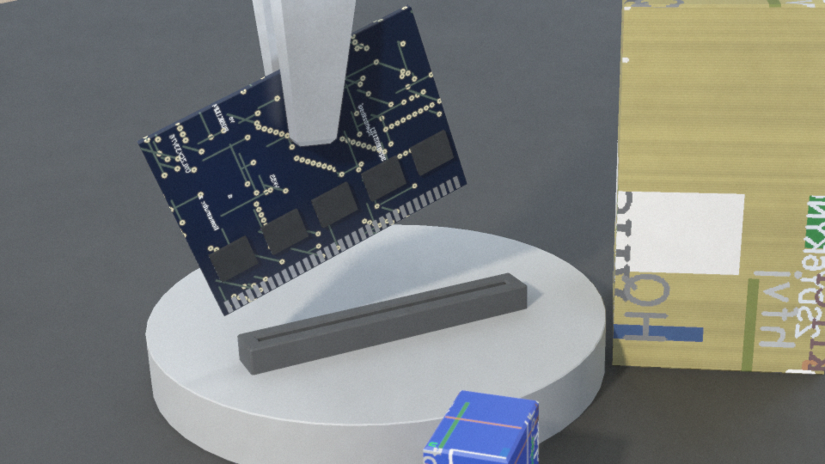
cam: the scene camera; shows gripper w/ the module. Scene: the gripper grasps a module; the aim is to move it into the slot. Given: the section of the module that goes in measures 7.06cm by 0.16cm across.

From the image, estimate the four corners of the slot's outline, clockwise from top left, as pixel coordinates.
(259, 336), (501, 280), (505, 283), (262, 339)
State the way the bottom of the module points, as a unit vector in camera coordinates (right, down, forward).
[0.28, 0.77, 0.58]
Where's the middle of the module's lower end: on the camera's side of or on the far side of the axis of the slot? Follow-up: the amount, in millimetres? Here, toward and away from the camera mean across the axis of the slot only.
Camera's side, 4.6 mm
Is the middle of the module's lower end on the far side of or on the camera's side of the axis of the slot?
Camera's side
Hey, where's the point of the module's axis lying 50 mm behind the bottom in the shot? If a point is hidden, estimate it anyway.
(281, 81)
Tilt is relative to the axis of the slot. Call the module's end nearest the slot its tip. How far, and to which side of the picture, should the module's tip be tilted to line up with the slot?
15° to the left
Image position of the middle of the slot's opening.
(387, 308)
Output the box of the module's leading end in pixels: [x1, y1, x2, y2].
[227, 184, 462, 314]
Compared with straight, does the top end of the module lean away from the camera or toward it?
toward
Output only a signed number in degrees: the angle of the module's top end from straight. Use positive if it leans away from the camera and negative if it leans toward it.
-14
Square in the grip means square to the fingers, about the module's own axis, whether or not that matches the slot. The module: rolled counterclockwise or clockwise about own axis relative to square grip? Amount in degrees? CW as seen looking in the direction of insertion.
Clockwise, 2°
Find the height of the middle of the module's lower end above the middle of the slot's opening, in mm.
19.7 mm
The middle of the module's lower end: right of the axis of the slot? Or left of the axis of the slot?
Left
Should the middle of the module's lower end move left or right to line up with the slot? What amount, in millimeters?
Right, 9.4 mm
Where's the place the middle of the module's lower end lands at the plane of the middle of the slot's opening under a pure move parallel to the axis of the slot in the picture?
(351, 318)
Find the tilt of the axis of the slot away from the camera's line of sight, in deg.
65°
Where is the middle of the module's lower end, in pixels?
(347, 247)
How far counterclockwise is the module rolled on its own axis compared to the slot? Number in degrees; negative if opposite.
-1
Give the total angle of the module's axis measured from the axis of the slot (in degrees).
21°
